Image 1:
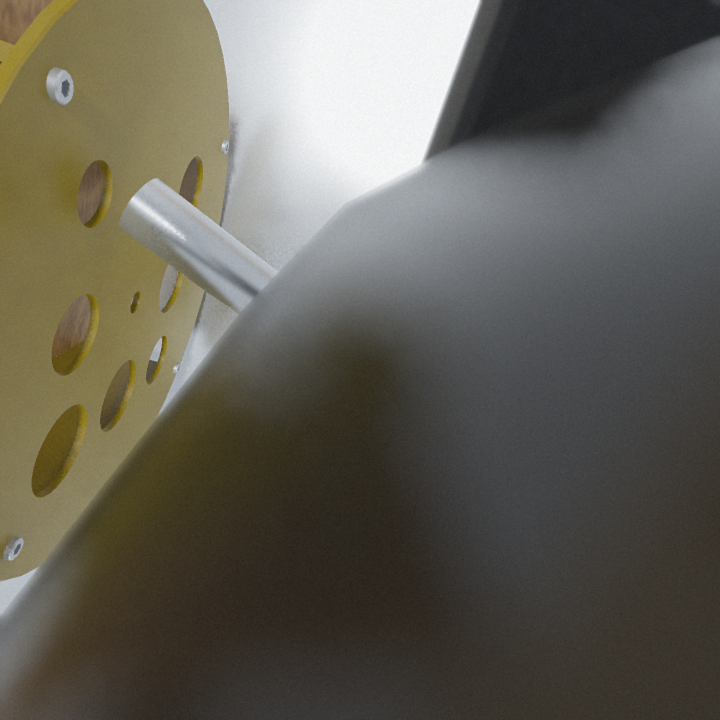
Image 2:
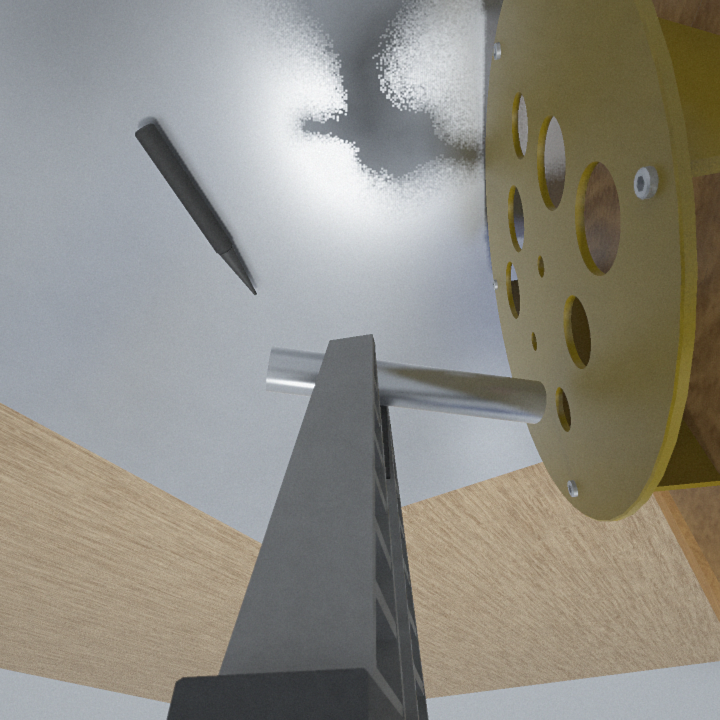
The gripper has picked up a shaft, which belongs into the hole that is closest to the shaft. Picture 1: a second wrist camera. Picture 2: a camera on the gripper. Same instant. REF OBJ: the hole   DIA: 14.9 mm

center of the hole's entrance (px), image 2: (562, 409)
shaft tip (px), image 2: (535, 402)

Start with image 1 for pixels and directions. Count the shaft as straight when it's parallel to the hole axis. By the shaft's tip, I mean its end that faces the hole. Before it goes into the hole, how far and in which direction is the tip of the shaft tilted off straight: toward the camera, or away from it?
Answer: 4° toward the camera

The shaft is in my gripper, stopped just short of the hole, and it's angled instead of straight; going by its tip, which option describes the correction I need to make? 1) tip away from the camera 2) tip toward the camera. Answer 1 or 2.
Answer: 1
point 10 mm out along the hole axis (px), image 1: (142, 210)
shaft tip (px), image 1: (140, 204)
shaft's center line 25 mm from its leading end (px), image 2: (464, 393)
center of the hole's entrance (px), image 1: (96, 194)
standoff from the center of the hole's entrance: 7.6 mm
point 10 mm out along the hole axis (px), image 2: (531, 413)
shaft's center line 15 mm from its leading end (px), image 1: (196, 246)
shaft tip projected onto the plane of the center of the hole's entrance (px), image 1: (106, 193)
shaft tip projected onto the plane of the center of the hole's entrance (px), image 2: (558, 399)

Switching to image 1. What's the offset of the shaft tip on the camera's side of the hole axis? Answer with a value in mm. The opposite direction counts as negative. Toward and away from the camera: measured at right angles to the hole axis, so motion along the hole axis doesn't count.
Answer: -4.5

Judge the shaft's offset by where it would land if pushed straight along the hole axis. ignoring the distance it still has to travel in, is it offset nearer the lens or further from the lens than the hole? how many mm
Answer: further from the lens, 4.5 mm
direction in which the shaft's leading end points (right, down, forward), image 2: [0.99, 0.13, 0.11]

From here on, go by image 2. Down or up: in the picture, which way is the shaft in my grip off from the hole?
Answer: up

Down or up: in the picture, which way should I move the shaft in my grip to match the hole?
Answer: down
